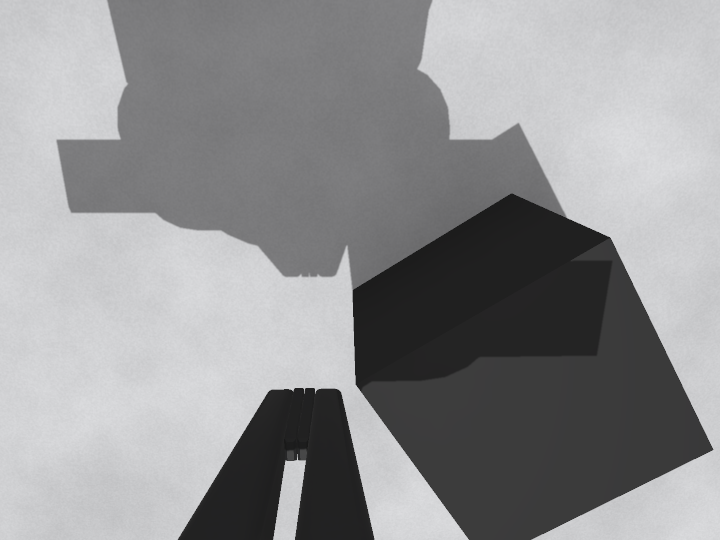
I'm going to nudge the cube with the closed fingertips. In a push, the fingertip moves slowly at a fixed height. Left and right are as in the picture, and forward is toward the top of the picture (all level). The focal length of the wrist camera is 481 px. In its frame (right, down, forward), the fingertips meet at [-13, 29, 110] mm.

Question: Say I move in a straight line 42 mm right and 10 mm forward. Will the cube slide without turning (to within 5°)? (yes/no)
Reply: no

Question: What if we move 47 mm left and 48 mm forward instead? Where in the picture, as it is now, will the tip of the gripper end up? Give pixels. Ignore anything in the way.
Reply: [58, 189]

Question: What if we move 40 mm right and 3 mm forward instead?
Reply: [477, 382]

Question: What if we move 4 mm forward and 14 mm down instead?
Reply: [308, 354]
